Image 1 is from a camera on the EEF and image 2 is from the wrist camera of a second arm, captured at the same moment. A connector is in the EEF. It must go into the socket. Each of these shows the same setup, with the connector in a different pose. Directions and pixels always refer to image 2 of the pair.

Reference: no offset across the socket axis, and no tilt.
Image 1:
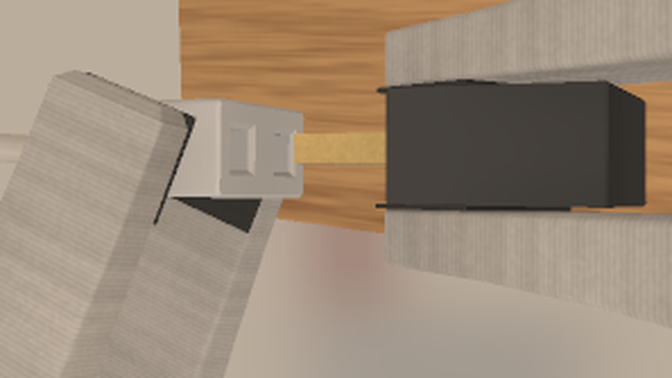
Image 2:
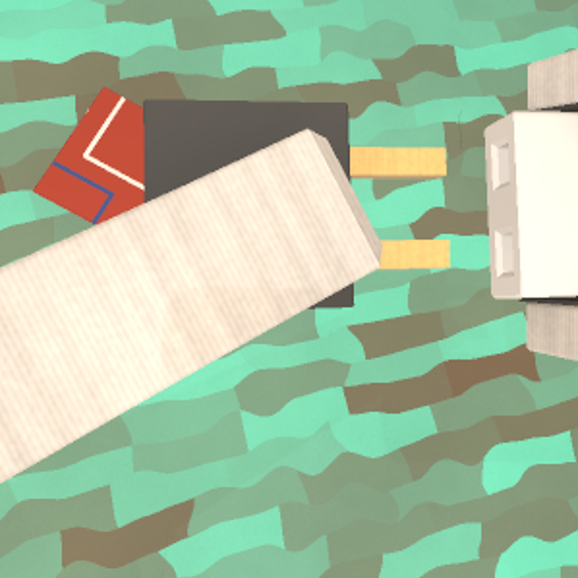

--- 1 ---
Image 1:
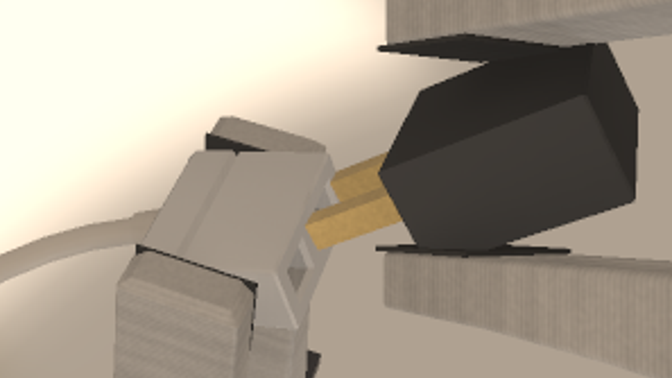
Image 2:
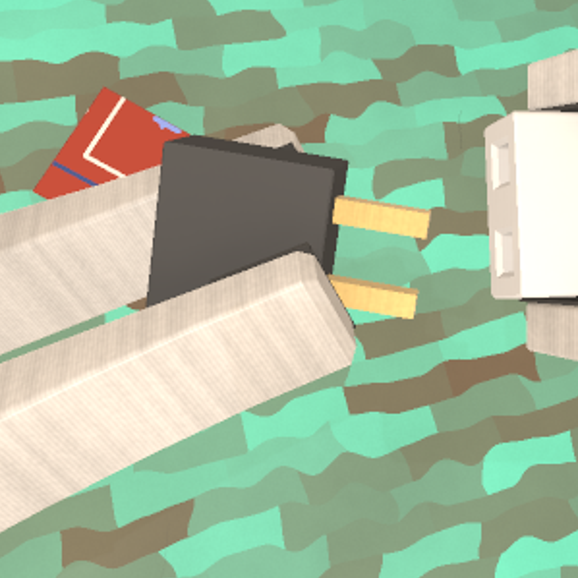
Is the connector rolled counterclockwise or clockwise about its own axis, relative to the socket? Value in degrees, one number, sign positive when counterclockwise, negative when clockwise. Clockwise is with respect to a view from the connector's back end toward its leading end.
-16.2
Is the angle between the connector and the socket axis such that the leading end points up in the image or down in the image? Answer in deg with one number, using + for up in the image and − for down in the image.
-10.7
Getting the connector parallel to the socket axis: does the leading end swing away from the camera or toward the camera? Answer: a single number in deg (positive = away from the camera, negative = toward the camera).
18.2
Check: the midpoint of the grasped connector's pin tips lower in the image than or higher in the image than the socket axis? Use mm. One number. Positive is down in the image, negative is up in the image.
7.7
